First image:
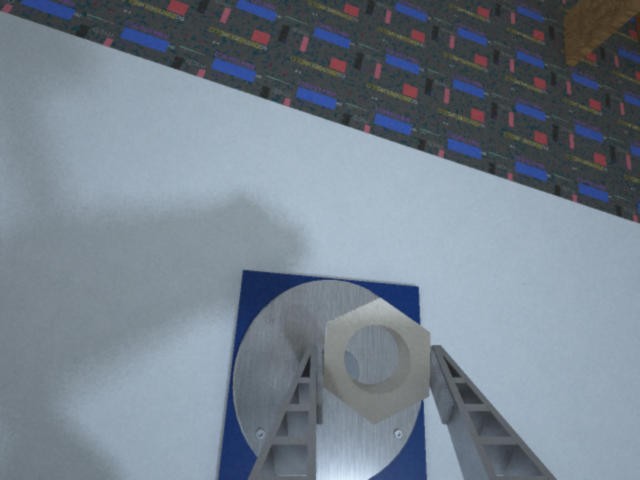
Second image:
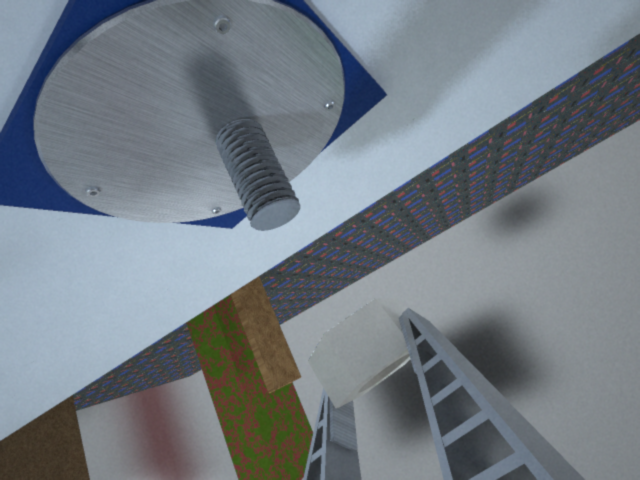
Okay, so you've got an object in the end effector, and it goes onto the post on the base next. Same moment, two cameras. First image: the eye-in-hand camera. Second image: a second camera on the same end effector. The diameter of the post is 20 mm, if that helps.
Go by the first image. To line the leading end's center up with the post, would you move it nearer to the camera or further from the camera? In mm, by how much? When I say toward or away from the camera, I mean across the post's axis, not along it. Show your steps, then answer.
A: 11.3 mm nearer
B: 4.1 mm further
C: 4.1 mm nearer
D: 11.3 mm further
The first image: leading end at [369, 353], post at [340, 371]
The second image: leading end at [353, 328], post at [277, 217]
Let g be the gap along the axis, d the offset away from the first image's camera, and s the offset downward in the first image
s ≈ -8.1 mm
In the first image it looks 9.0 mm out along the axis: 0.29 g + 0.95 d + 0.08 s = 9.0
In the second image it looks 44.6 mm out along the axis: 0.91 g + 0.19 d - 0.37 s = 44.6
Solving: g = 46.6 mm, d = -4.1 mm
=> B

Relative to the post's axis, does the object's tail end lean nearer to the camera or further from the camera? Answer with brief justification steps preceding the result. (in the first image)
If it were straight, the object would be seen about 21° from end-on
It's seen about 9° from end-on
Its tail end leans 21 - 9 = 12° nearer to the camera, so its leading end points further from the camera
=> Nearer

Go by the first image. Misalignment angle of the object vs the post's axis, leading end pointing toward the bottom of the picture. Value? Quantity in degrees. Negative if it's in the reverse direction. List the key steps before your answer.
Leading end at [369, 353]
10 mm back along its center line: [373, 356]
If it were straight, that would be at [380, 353]
The difference has a component of 3.4 px toward the bottom of the picture
At about 3.22 px/mm, that's 3.4 / 3.22 = 1.1 mm
Its tail end leans asin(1.1 / 10) = 6° that way, so its leading end points toward the top of the picture
=> -6

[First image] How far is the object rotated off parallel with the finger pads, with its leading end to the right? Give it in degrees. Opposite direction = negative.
0
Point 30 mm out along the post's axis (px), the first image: [362, 375]
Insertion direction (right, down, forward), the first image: [-0.23, 0.29, 0.93]
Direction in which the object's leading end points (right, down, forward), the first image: [0.00, 0.22, 0.97]
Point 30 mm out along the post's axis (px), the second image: [311, 291]
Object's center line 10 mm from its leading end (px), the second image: [371, 354]
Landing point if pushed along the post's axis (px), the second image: [297, 214]
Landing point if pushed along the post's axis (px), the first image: [334, 352]

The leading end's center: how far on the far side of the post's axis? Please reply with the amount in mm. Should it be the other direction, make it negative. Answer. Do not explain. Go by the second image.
5.6
